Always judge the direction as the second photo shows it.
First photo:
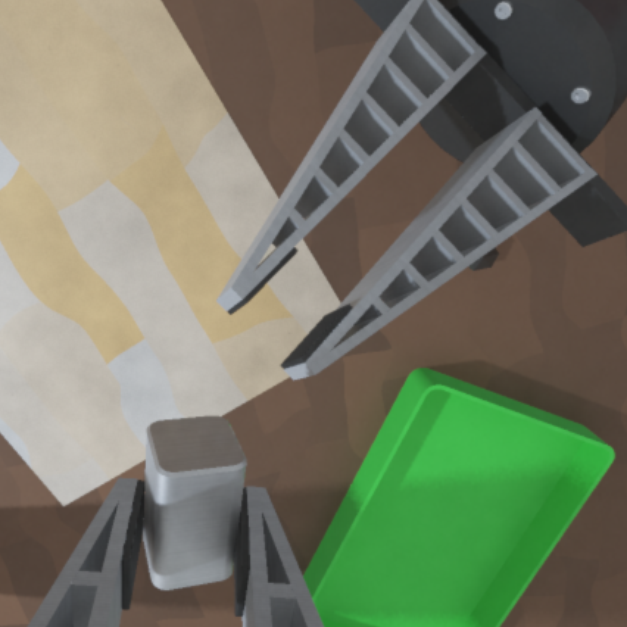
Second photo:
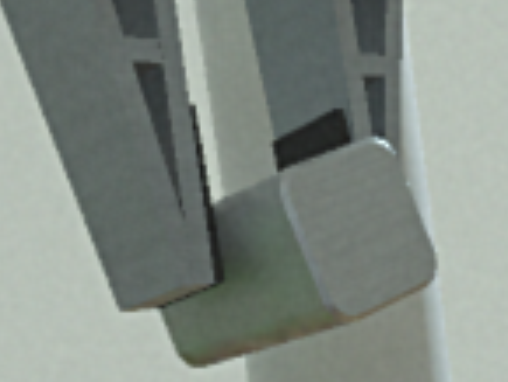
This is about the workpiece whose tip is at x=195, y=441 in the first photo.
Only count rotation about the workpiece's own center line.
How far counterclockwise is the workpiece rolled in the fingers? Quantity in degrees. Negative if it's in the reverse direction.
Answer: 16
